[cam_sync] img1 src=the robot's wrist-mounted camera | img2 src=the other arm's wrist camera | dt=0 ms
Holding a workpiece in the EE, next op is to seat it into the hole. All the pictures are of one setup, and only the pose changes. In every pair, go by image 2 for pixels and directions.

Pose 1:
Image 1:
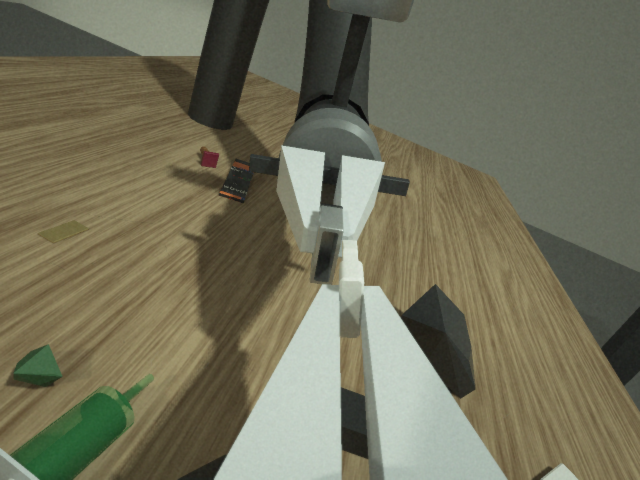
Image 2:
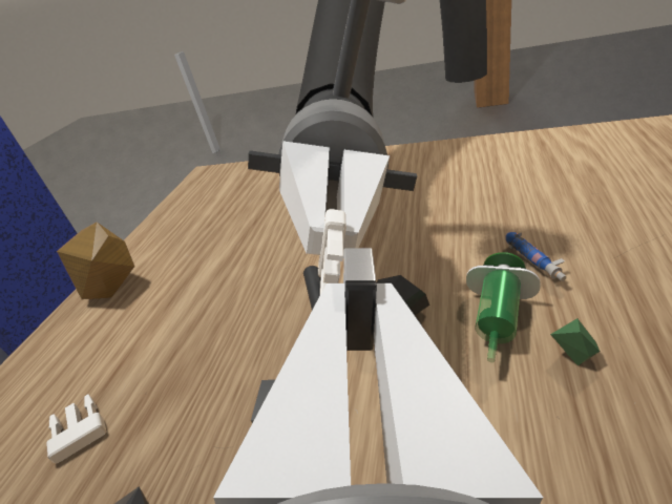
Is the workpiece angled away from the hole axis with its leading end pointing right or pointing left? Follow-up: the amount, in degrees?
0°

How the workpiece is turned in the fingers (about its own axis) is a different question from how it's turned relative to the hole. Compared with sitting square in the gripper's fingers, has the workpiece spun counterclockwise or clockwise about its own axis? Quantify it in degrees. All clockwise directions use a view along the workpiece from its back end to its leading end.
0°

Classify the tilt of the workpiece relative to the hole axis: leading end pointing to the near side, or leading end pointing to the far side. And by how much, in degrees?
0°
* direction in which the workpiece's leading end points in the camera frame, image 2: [0.00, 0.54, -0.84]

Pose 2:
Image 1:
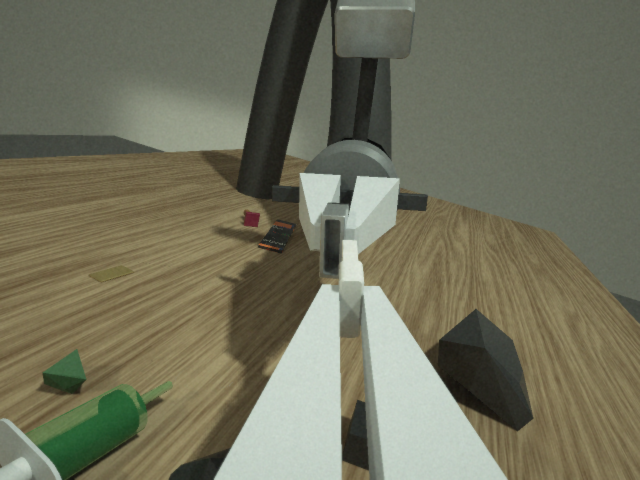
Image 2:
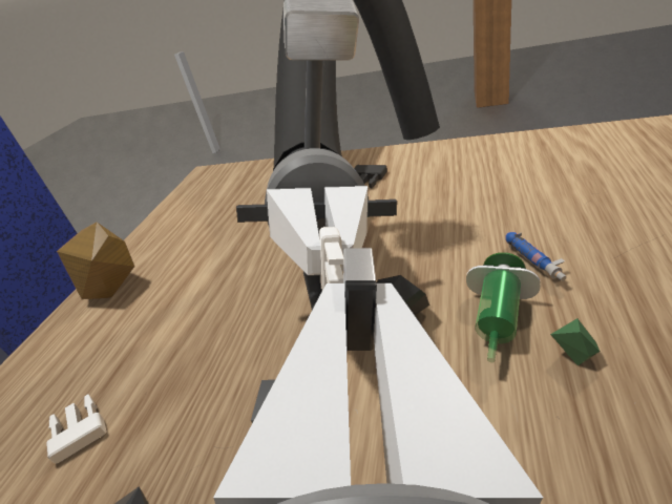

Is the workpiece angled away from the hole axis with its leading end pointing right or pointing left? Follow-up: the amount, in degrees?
right, 7°

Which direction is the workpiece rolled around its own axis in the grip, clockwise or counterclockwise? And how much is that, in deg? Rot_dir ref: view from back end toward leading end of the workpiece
0°

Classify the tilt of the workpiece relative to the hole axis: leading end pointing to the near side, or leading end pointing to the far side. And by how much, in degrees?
near side, 11°

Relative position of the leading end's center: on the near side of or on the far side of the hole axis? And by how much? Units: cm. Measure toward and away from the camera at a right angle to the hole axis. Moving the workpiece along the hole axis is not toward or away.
far side, 0.52 cm
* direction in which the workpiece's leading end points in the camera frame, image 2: [0.11, 0.36, -0.93]

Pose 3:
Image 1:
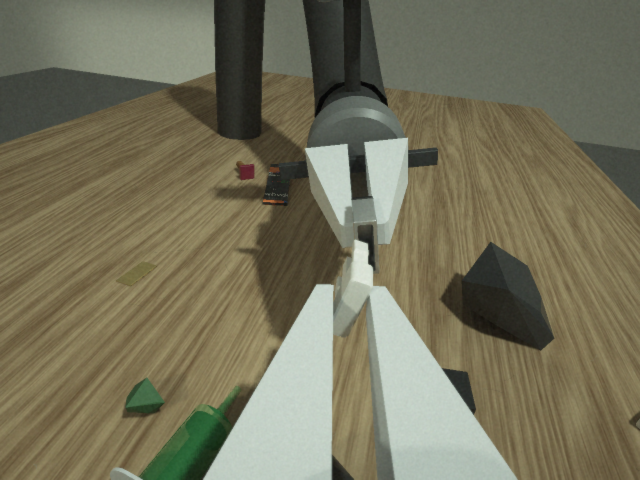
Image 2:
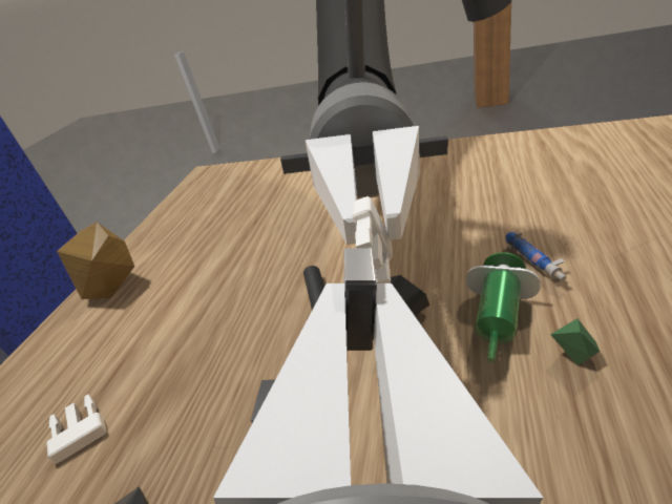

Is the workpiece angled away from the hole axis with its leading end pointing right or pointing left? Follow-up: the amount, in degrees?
left, 4°

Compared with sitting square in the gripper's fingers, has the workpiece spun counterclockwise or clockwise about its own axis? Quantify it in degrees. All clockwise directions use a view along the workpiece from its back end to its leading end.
clockwise, 17°

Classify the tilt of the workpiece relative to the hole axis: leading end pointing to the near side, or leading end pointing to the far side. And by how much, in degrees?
far side, 3°
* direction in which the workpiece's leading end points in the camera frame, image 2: [-0.06, 0.59, -0.80]

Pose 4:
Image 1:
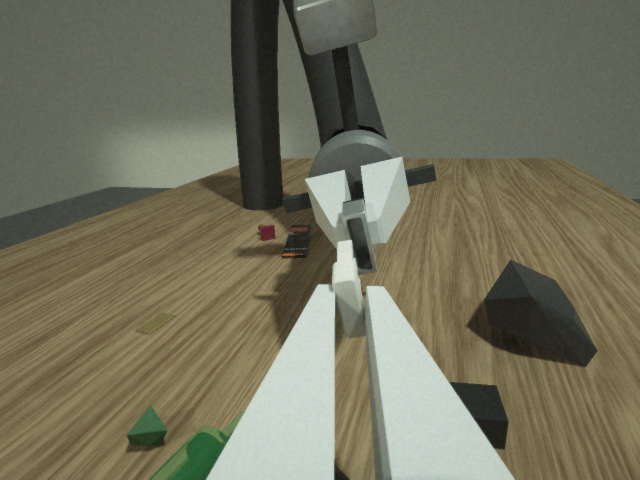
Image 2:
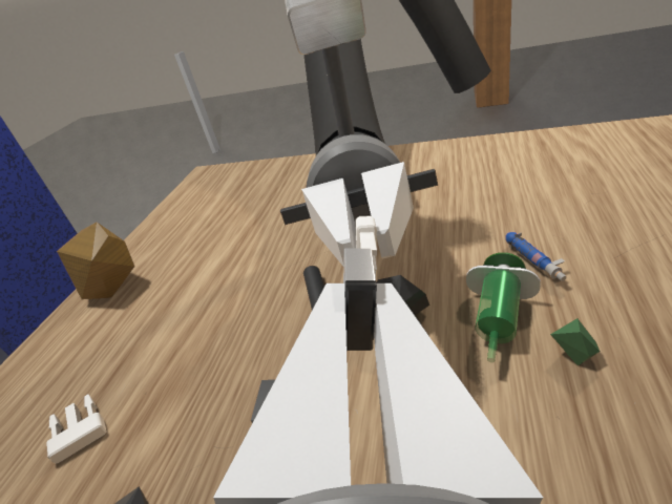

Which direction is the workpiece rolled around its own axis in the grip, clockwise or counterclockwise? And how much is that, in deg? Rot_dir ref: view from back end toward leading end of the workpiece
counterclockwise, 13°

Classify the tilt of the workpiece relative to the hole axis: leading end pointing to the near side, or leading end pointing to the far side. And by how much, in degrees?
near side, 8°

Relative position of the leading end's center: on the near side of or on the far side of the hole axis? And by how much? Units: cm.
far side, 0.50 cm
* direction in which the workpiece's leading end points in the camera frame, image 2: [-0.01, 0.42, -0.91]

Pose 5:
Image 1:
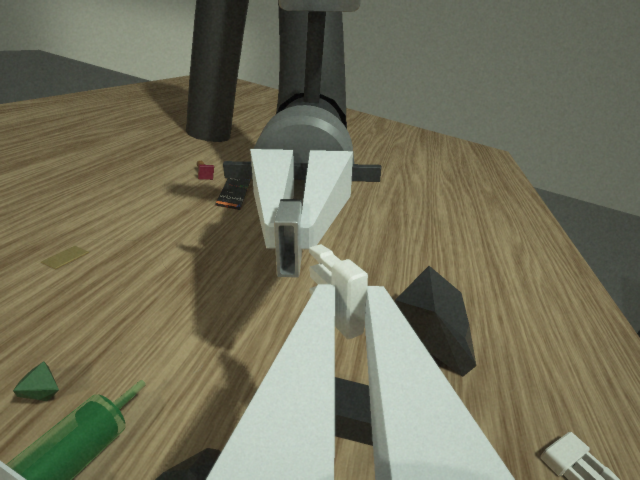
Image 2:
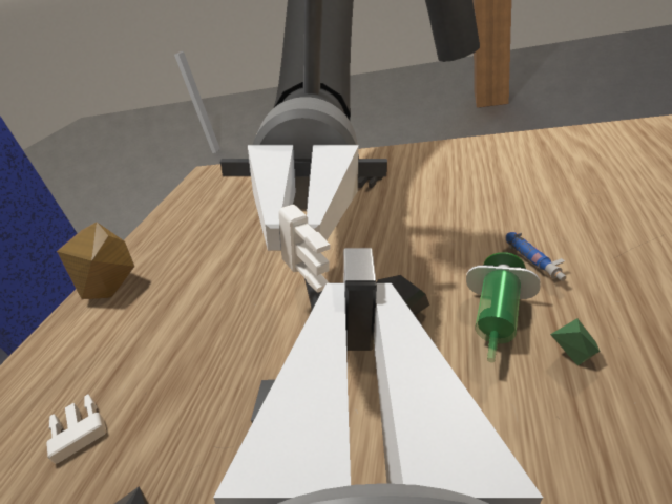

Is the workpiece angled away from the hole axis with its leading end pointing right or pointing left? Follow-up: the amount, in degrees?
right, 32°

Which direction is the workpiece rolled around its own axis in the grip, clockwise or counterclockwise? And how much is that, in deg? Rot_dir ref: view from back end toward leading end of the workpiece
counterclockwise, 1°

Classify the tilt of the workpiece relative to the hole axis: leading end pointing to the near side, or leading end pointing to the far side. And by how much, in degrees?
far side, 4°

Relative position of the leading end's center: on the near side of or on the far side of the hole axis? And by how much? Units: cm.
far side, 0.22 cm
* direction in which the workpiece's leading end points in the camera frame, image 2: [0.54, 0.50, -0.68]

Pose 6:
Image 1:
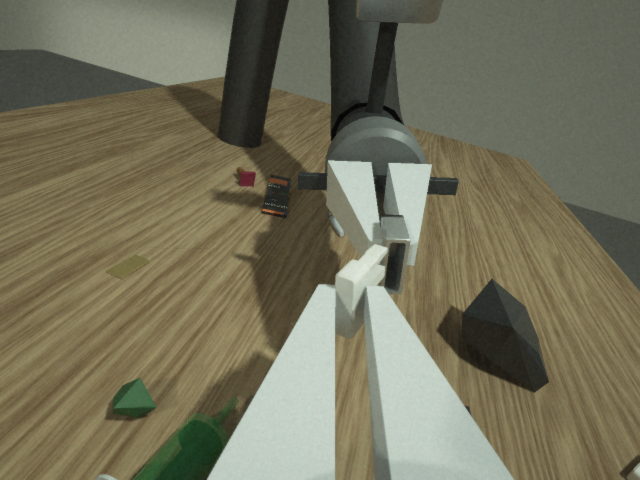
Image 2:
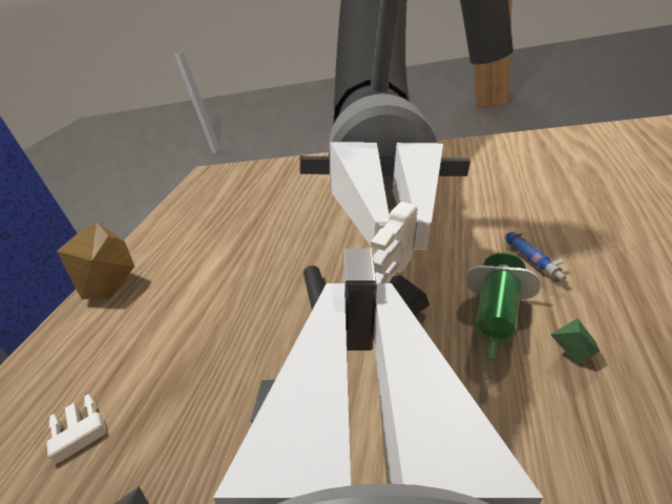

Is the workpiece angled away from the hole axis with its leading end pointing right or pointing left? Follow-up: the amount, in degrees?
left, 29°

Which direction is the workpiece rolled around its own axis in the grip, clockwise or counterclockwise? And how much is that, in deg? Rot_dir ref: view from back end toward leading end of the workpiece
0°

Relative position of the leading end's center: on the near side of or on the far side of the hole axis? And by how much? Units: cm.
near side, 0.18 cm
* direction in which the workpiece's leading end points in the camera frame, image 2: [-0.49, 0.49, -0.72]
